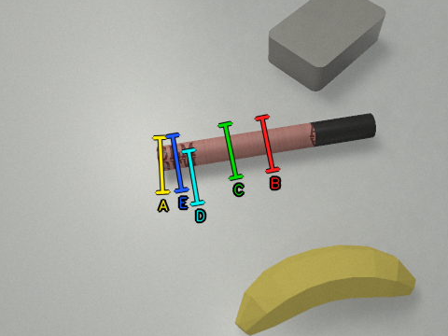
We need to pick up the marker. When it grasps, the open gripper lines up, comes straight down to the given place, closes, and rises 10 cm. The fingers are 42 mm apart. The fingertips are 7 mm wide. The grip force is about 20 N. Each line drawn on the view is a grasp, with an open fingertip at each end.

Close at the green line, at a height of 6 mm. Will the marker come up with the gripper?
Yes.
